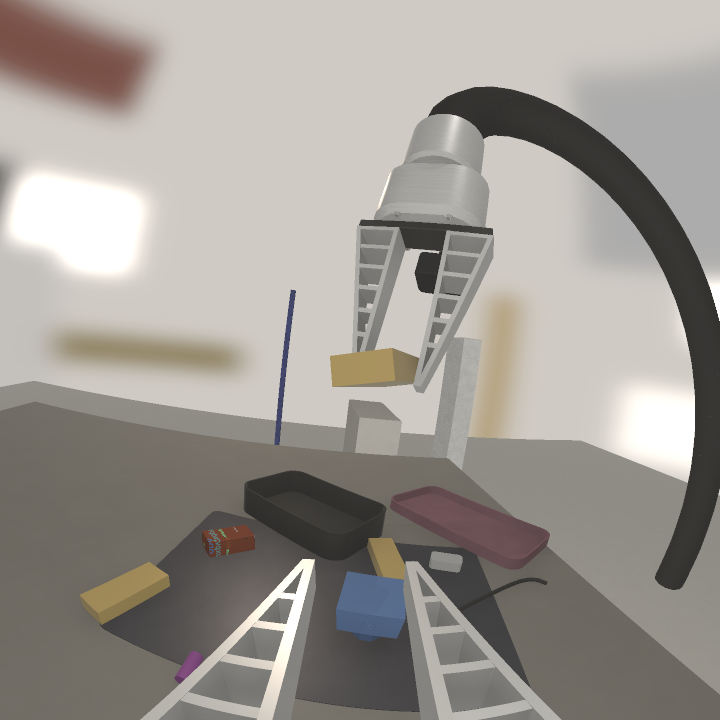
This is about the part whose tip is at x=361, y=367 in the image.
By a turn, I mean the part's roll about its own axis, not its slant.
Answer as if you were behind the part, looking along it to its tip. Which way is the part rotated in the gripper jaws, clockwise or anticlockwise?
Clockwise
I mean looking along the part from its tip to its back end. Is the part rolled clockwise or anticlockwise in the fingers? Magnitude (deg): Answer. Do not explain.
16.1 degrees anticlockwise
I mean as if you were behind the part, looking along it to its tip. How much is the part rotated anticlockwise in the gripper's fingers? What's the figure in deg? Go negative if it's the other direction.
-16.1
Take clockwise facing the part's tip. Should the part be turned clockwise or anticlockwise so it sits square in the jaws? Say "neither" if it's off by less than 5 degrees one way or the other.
Clockwise
